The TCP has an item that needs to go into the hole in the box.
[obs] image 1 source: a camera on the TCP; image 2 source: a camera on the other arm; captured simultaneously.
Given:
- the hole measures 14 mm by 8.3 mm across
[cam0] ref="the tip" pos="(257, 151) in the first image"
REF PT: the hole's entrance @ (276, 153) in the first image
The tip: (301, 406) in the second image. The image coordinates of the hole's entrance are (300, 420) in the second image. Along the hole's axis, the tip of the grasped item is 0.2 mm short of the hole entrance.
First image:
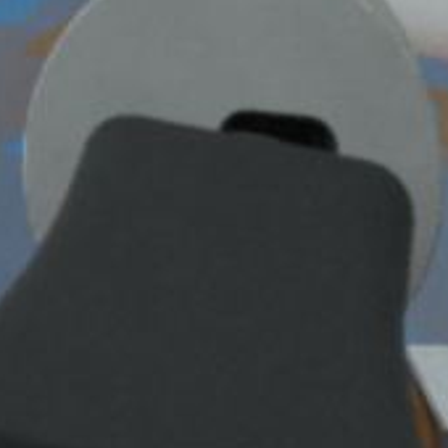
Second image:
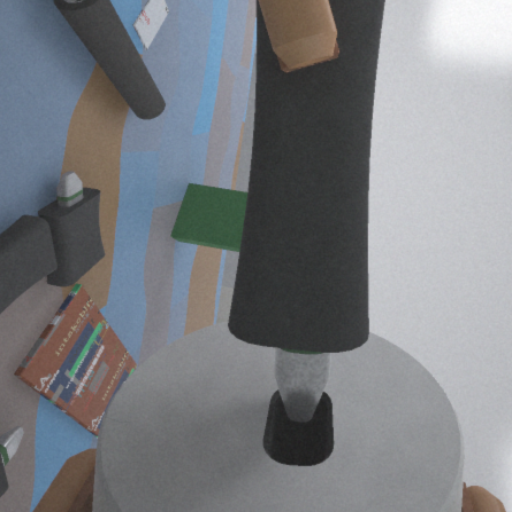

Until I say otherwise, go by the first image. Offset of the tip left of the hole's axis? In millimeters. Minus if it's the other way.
2.4
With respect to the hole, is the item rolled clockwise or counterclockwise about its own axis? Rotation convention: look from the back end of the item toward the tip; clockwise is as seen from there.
Clockwise
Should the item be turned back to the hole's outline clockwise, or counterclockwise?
counterclockwise
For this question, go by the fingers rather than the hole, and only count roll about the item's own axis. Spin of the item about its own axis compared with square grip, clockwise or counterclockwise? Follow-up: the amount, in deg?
Clockwise, 5 degrees
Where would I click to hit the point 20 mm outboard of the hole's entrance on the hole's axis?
(265, 234)
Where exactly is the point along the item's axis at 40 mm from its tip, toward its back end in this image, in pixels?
(205, 355)
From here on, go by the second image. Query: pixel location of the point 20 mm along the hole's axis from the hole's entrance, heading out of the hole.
(308, 283)
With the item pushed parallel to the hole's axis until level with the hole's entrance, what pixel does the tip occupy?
(301, 408)
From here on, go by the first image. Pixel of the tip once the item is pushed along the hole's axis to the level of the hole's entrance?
(257, 150)
